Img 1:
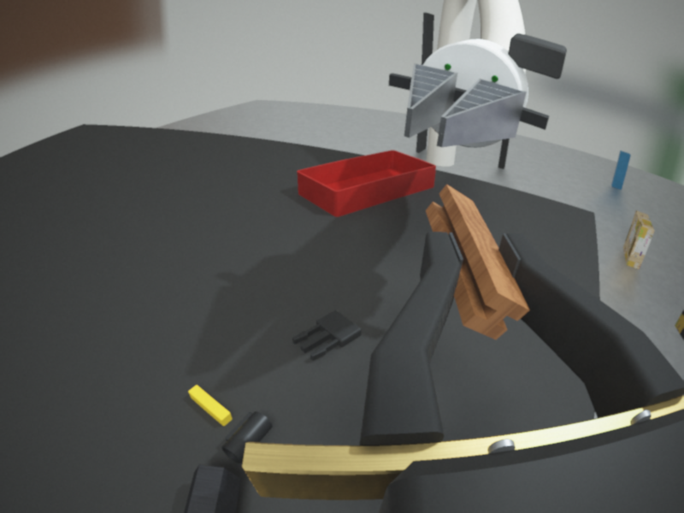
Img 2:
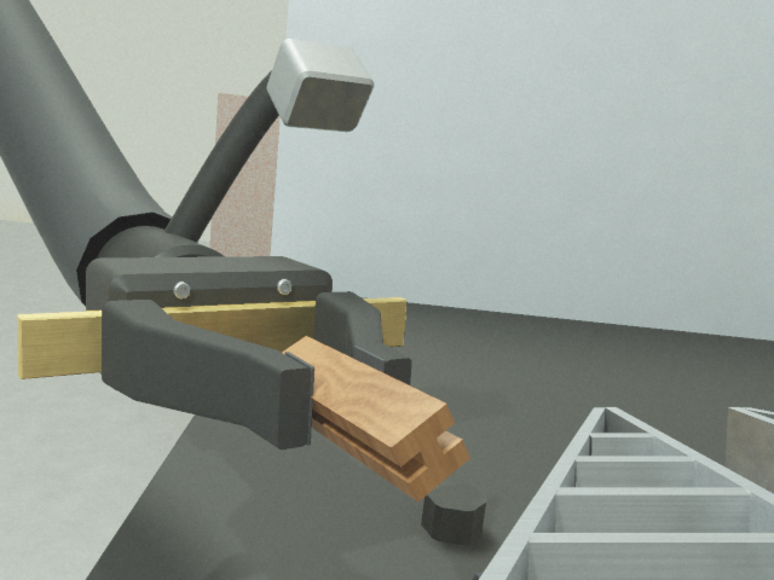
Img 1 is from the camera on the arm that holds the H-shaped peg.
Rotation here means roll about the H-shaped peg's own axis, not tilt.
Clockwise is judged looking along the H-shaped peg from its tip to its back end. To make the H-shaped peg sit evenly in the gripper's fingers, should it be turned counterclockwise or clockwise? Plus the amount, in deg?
Clockwise, 30°
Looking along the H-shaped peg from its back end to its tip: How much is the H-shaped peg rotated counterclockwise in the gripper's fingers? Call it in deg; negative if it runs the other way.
-30
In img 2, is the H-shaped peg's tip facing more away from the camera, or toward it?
Toward
